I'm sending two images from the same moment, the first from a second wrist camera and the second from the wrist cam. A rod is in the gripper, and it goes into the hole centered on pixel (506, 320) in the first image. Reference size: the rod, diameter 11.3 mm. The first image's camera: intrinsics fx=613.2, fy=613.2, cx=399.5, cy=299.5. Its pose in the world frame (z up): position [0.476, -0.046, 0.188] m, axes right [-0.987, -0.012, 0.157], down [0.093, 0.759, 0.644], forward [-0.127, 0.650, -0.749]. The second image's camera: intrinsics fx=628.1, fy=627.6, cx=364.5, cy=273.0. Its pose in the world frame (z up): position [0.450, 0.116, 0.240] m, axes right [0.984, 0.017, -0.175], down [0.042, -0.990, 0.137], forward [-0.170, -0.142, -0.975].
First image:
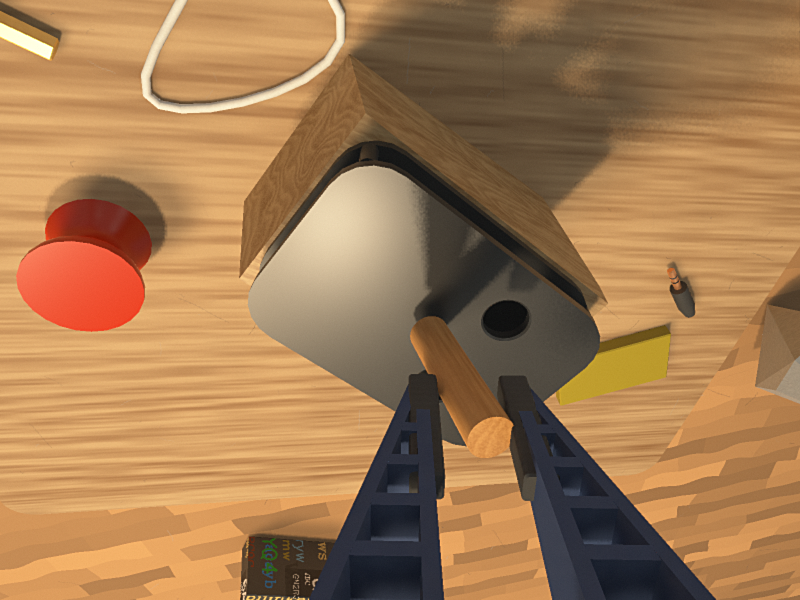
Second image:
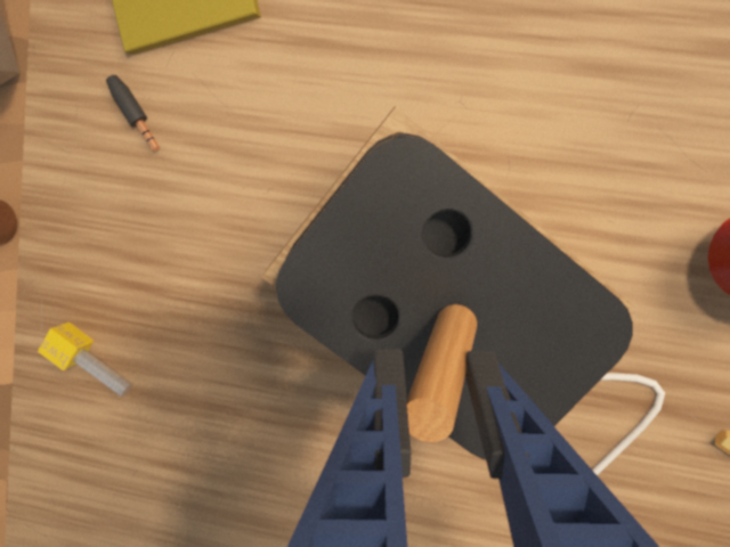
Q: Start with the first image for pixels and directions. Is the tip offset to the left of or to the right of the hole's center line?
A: left

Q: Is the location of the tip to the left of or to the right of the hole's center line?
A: left

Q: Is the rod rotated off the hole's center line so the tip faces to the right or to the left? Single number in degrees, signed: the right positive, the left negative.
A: -15.7

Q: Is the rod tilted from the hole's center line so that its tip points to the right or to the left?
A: left

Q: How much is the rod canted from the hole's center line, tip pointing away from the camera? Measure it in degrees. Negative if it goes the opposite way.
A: 3.9

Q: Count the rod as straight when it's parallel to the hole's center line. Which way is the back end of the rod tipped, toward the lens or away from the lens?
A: Toward the lens
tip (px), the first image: (428, 333)
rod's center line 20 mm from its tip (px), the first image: (450, 370)
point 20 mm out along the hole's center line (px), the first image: (516, 363)
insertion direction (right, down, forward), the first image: [0.01, -0.54, 0.84]
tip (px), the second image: (456, 322)
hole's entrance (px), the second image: (375, 318)
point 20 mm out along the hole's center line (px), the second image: (376, 344)
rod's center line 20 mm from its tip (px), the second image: (446, 357)
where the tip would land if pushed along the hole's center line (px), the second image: (454, 316)
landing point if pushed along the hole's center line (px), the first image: (428, 322)
